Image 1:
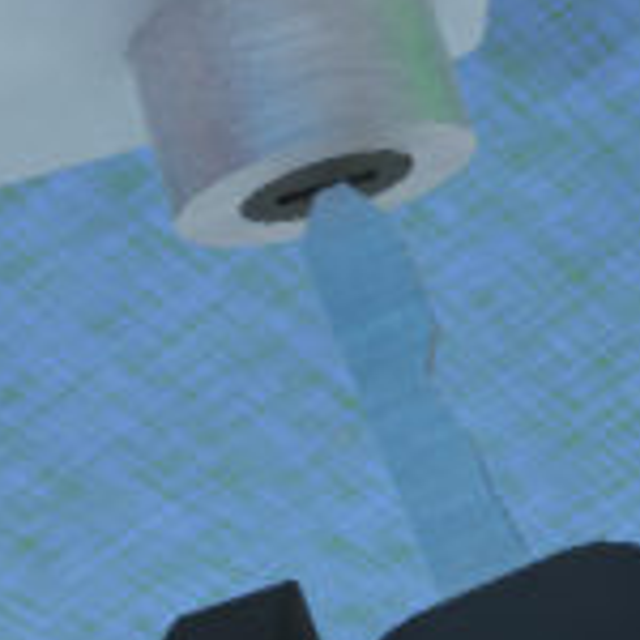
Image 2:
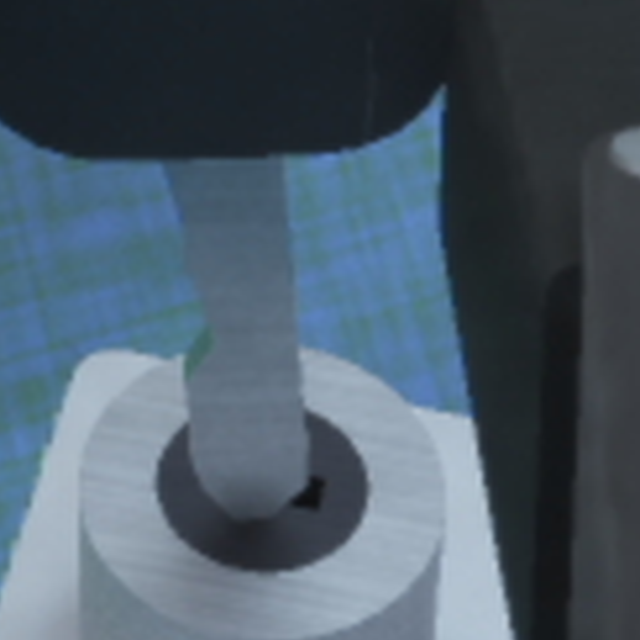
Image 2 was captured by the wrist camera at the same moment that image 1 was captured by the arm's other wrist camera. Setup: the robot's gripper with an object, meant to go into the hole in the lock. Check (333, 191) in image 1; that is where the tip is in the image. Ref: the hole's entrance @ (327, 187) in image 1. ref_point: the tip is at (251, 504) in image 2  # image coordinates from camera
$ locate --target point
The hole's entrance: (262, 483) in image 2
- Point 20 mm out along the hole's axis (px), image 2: (272, 248)
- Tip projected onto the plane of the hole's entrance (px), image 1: (328, 175)
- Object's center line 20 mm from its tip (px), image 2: (229, 267)
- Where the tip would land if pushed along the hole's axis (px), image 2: (250, 518)
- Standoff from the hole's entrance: 1.2 mm
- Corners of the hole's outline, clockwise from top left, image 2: (207, 456), (325, 479), (318, 512), (198, 488)
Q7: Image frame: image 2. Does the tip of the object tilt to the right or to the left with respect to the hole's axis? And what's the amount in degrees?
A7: 5 degrees right
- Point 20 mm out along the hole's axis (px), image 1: (406, 449)
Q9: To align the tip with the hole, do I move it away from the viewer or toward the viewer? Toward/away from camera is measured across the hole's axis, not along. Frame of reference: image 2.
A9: Away
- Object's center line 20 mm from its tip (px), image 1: (437, 448)
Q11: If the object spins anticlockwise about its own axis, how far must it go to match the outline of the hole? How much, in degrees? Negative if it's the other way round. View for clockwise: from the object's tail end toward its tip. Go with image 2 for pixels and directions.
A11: -12
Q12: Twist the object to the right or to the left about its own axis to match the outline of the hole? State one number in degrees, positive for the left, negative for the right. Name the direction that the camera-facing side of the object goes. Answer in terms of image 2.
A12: +12
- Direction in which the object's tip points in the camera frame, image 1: [-0.37, -0.88, 0.29]
